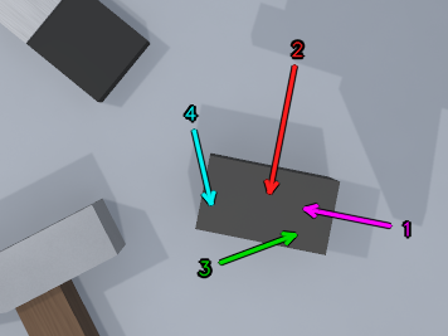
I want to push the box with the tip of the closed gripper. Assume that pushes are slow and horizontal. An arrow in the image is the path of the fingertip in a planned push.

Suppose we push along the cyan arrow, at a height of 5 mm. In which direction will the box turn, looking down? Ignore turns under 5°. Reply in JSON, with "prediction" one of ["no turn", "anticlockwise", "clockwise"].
{"prediction": "anticlockwise"}
